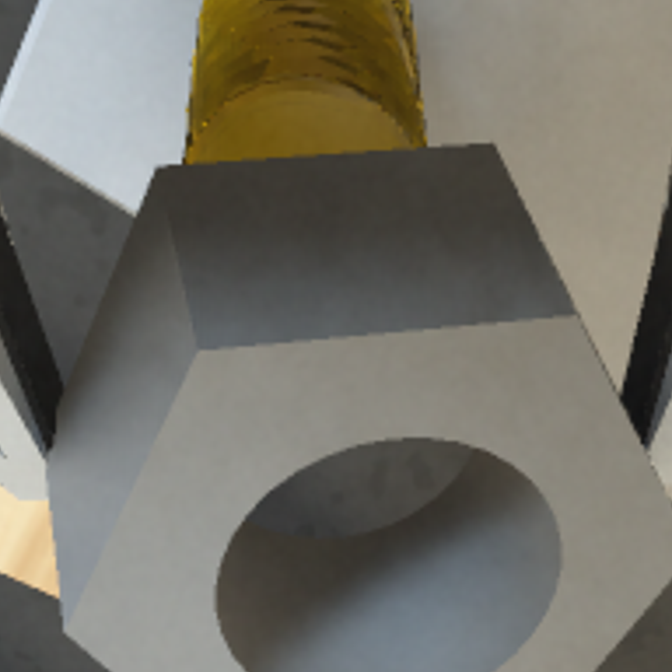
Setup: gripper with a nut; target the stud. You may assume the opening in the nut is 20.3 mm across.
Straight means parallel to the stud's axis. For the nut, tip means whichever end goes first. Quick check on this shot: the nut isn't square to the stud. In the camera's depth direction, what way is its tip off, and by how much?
Toward the camera, 4°

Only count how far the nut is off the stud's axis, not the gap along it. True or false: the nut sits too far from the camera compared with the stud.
False

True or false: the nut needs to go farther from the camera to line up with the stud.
True

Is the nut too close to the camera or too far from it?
Too close

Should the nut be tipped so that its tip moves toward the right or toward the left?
Its tip should move toward the right.

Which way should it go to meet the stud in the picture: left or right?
Left

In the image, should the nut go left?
Yes
